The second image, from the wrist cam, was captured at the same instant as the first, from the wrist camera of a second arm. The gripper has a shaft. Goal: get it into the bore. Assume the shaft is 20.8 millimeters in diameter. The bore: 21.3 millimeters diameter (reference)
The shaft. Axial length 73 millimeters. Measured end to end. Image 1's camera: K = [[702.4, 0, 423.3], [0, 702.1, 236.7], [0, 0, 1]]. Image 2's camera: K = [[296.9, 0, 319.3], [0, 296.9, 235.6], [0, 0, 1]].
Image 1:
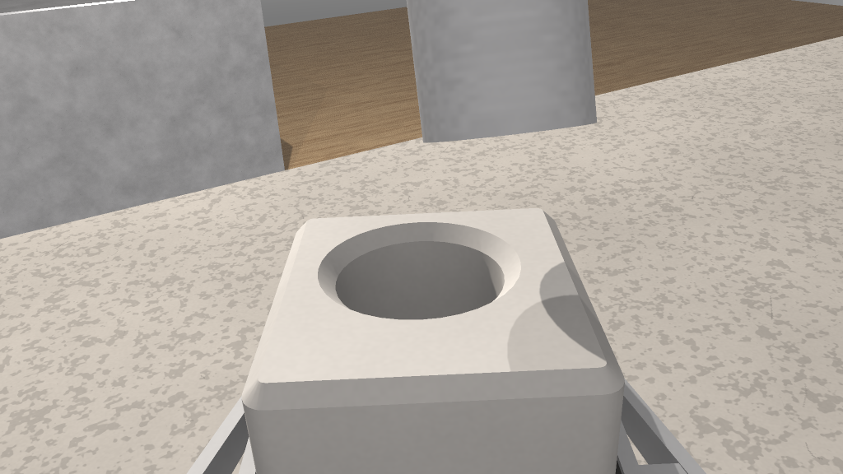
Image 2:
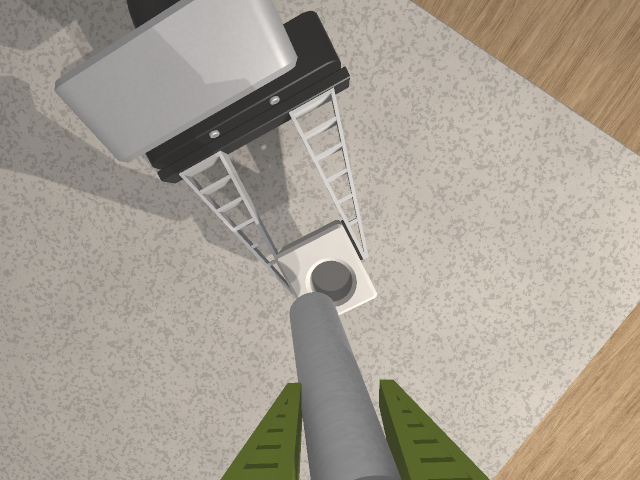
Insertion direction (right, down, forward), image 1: [0.04, 0.90, 0.44]
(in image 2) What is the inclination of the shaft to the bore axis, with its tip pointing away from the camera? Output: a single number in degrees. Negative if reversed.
-12.6
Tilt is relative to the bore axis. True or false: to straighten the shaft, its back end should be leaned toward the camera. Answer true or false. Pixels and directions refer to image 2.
true
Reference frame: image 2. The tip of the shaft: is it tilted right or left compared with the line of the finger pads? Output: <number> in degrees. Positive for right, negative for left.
-9.3
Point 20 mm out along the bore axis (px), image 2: (331, 296)
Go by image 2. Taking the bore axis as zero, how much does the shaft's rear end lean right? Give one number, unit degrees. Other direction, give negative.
+11.8
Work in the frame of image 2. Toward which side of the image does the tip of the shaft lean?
Left
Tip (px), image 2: (312, 312)
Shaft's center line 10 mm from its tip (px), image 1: (500, 47)
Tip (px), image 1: (508, 132)
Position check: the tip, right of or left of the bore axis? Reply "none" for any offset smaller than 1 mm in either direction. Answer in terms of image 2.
Left
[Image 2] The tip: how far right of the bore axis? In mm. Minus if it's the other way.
-8.0
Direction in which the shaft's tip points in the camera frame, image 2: [-0.17, -0.36, 0.92]
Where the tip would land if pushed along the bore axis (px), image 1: (507, 245)
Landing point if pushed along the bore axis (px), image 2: (314, 299)
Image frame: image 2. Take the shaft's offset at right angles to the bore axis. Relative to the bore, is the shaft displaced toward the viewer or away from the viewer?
Away from the viewer
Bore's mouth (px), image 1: (419, 264)
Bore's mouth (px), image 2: (331, 282)
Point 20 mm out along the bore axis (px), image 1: (410, 108)
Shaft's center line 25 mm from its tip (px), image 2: (322, 352)
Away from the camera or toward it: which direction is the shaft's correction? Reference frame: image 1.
Toward the camera.
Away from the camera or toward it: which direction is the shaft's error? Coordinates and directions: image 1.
Away from the camera.
